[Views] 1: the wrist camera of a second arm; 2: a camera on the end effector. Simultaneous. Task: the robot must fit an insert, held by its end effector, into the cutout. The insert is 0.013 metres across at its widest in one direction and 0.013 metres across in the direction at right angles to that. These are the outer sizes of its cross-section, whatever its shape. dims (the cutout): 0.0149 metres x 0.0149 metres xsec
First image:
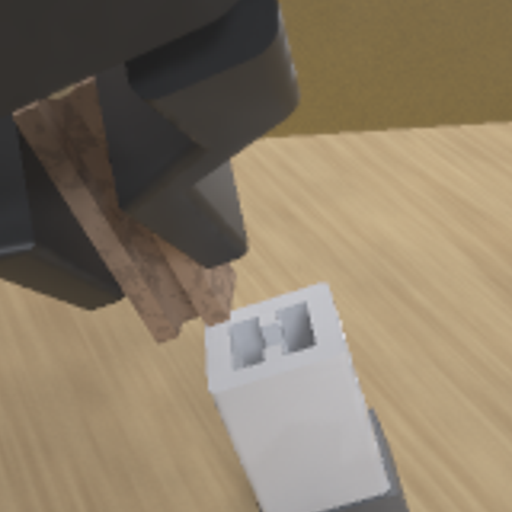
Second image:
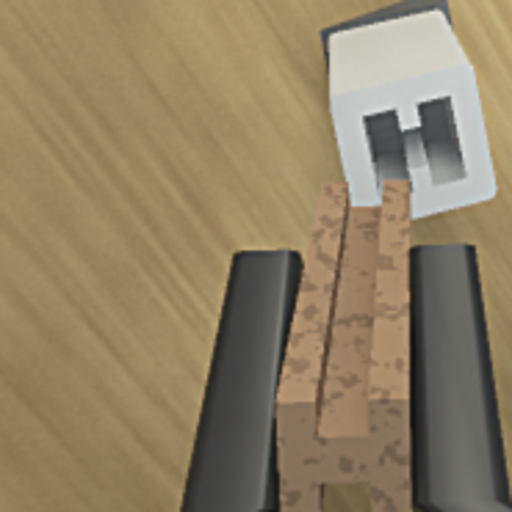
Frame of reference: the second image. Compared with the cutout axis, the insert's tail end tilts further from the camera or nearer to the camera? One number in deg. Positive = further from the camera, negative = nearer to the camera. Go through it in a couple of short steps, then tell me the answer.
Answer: If it were straight, the insert would be seen about 30° from end-on
It's seen about 31° from end-on
Its tail end leans 31 - 30 = 1° further from the camera, so its tip points nearer to the camera
=> 1
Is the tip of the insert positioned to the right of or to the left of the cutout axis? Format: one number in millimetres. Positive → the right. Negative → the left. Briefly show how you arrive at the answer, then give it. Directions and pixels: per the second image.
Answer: Tip at (367, 221), cutout at (414, 147)
Gap along the axis ≈ 11.6 mm
Pushed straight in, it lands at (363, 184)
Its miss has a component of 57.0 px to the left
Scale that way ≈ 6.12 px/mm
Offset = 57.0 / 6.12 = 9.3 mm
=> -9.3
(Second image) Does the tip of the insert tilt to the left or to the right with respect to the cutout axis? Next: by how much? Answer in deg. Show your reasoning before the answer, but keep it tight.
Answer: Tip at (367, 221)
30 mm back along its center line: (352, 371)
If it were straight, that would be at (382, 362)
The difference has a component of 31.0 px to the left
At about 8.94 px/mm, that's 31.0 / 8.94 = 3.5 mm
Its tail end leans asin(3.5 / 30) = 7° that way, so its tip points to the right
=> Right, 7°
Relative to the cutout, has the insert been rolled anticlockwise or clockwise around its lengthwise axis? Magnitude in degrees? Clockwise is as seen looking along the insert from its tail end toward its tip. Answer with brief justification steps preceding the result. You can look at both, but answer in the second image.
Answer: Across its tip, its midline runs from (324, 223) to (411, 220)
Matched to the cutout, that would run from (325, 230) to (410, 213)
So it's rolled about 10° clockwise
=> Clockwise, 10°
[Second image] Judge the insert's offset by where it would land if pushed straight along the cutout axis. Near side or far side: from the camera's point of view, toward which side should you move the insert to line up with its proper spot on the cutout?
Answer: Near side
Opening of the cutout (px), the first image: (270, 335)
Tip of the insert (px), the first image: (197, 309)
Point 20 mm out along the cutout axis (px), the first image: (234, 237)
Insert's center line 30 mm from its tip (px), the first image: (105, 152)
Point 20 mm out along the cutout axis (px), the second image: (431, 210)
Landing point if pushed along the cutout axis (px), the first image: (220, 363)
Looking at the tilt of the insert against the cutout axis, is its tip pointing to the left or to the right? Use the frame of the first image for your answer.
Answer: Right
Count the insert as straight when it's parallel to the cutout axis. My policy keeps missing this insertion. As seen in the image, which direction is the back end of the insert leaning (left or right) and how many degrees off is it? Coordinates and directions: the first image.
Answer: Left, 7 degrees
